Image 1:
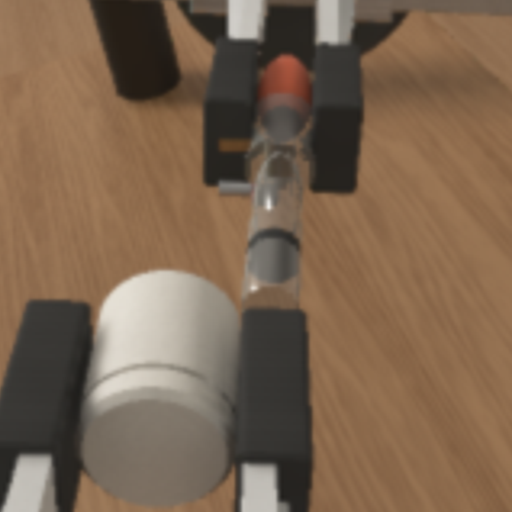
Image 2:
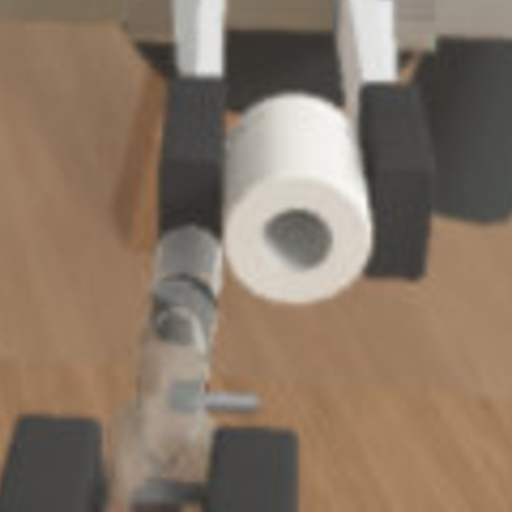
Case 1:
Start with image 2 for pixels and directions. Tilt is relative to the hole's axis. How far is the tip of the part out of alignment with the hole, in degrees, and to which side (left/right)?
2 degrees, right
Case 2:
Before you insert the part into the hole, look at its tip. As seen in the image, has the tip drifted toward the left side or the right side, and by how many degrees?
The right side, 2 degrees
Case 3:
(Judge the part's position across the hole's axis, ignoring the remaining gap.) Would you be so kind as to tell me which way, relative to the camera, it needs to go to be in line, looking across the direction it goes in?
Away from the camera
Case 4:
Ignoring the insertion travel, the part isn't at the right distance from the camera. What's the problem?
It's too close to the camera.
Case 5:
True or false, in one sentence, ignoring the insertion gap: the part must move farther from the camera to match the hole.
True, it must move farther from the camera.
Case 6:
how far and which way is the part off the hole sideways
13.0 mm left
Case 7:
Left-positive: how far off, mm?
13.0 mm
